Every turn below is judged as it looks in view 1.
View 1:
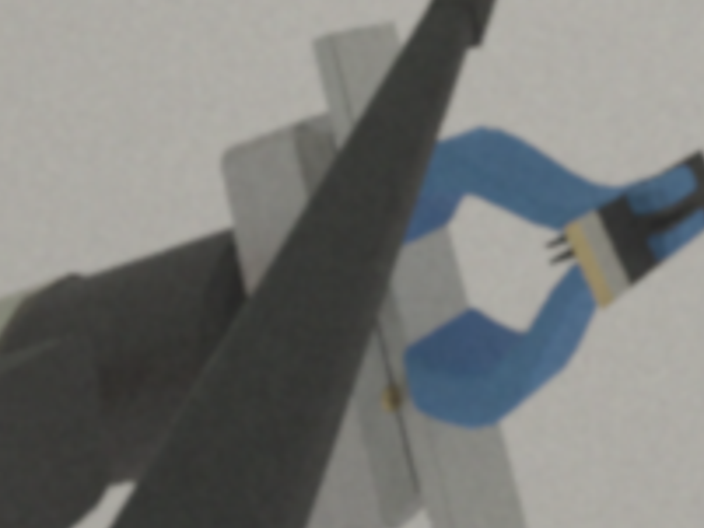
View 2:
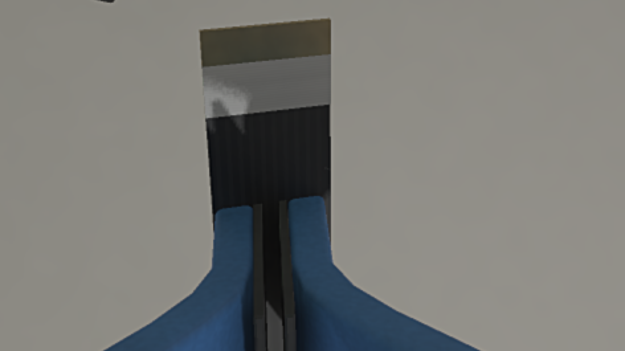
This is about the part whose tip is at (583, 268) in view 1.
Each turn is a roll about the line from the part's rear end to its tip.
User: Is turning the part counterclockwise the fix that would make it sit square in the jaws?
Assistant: no
